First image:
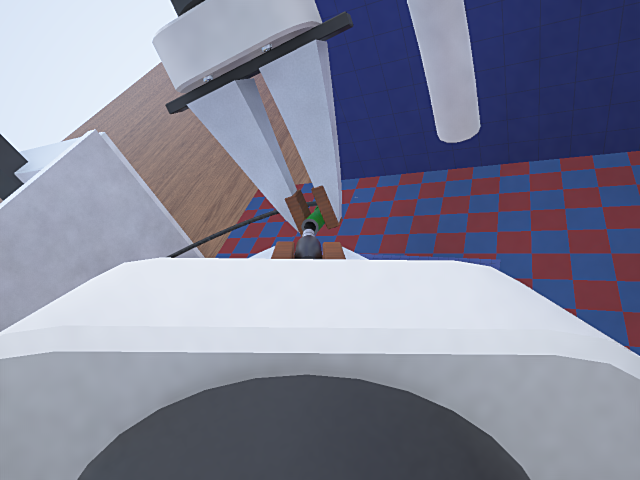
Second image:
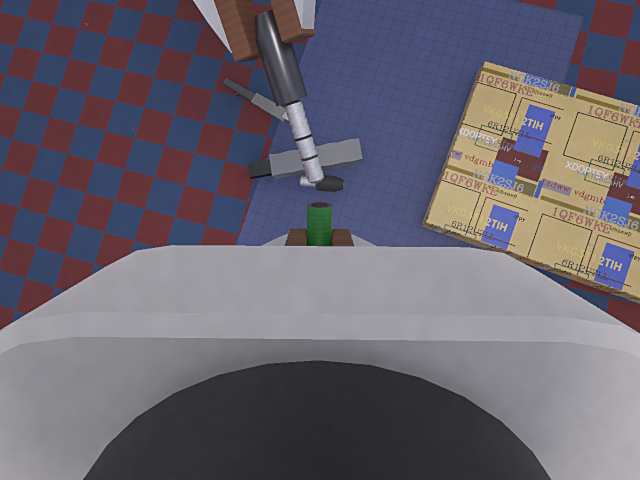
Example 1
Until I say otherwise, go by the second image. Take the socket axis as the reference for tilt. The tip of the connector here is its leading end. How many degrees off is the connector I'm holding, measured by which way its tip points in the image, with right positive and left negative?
17°
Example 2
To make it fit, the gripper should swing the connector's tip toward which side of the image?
Left
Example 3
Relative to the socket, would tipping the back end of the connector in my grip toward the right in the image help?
Yes
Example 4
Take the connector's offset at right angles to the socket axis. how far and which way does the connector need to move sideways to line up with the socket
1 mm right
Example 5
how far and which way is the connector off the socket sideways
1 mm left
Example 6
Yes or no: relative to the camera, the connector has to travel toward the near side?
Yes
